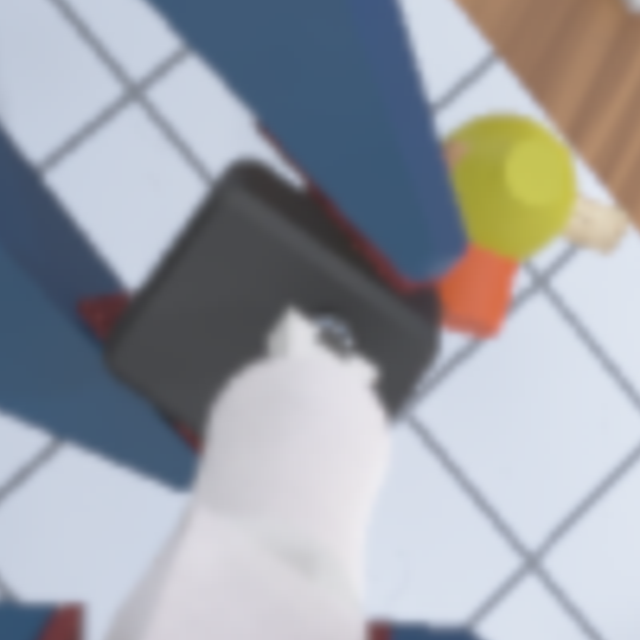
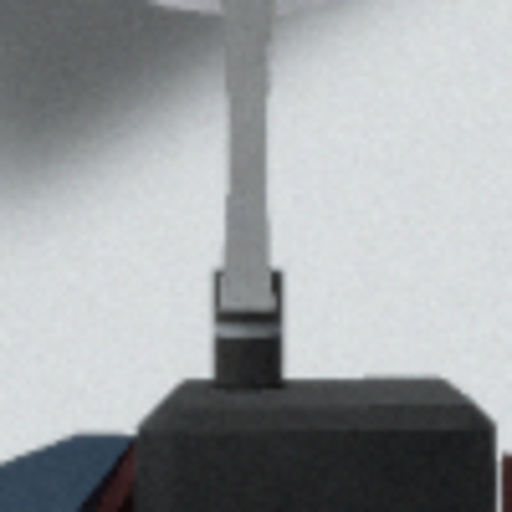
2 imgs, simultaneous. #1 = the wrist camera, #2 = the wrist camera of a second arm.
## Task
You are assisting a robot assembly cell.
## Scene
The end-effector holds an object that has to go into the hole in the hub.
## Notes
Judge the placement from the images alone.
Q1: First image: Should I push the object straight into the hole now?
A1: Yes. It's lined up and straight, so push it straight in.
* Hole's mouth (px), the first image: (326, 338)
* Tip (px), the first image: (328, 338)
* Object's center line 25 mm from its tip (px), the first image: (303, 427)
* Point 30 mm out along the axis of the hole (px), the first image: (298, 446)
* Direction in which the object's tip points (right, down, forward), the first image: [0.06, -0.33, 0.94]
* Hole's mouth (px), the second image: (249, 387)
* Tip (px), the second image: (248, 384)
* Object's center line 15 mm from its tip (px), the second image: (248, 184)
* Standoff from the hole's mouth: 0.2 mm
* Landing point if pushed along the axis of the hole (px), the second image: (248, 387)
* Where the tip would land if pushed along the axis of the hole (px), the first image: (328, 338)
